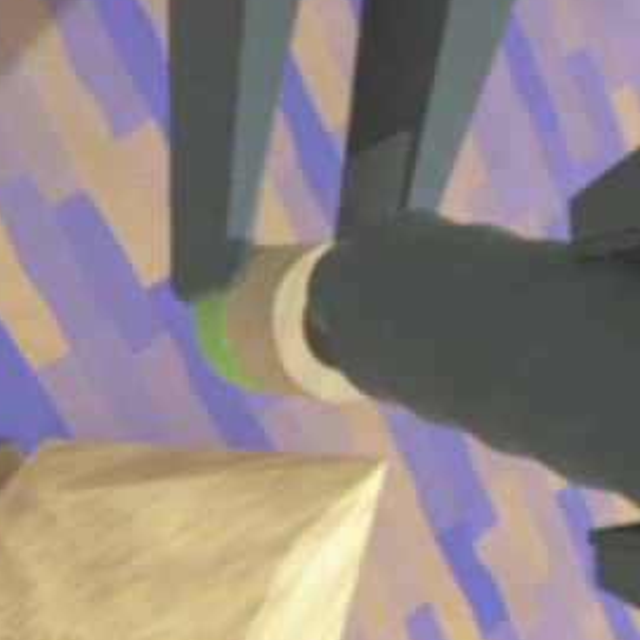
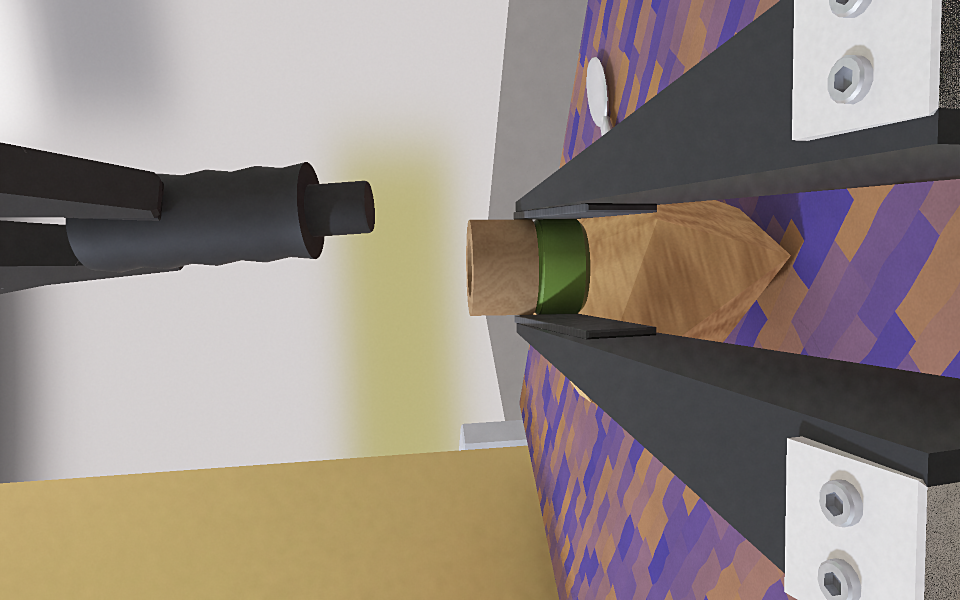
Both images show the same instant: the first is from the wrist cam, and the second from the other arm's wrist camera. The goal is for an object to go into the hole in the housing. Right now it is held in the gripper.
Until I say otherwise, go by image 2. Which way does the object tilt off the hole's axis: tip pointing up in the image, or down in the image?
up
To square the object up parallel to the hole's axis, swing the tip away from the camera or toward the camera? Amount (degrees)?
away, 8.4 degrees
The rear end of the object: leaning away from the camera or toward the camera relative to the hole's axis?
away
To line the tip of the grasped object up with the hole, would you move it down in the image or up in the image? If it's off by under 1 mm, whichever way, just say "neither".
down
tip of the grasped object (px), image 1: (347, 288)
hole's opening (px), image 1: (343, 323)
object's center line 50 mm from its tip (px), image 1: (616, 374)
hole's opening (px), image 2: (469, 268)
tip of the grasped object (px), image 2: (369, 206)
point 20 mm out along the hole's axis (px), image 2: (386, 269)
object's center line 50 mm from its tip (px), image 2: (166, 221)
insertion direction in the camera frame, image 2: [1.00, -0.02, 0.09]
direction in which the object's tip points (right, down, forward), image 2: [1.00, -0.06, -0.06]
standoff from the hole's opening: 24 mm
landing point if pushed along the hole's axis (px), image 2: (468, 206)
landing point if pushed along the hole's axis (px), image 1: (257, 287)
